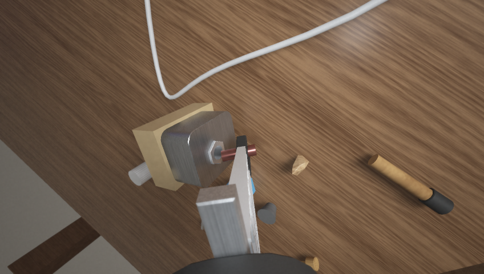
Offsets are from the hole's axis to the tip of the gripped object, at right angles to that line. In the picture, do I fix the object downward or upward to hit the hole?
Fix it upward in the picture.
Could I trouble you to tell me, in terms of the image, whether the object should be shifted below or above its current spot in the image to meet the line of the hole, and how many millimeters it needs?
Above, 2.7 mm
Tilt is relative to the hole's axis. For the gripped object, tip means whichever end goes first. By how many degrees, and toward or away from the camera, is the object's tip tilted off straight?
25 degrees, toward the camera.
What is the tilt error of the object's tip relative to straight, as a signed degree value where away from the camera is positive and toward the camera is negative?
-25°
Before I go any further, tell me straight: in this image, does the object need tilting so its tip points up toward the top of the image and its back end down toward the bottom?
Yes
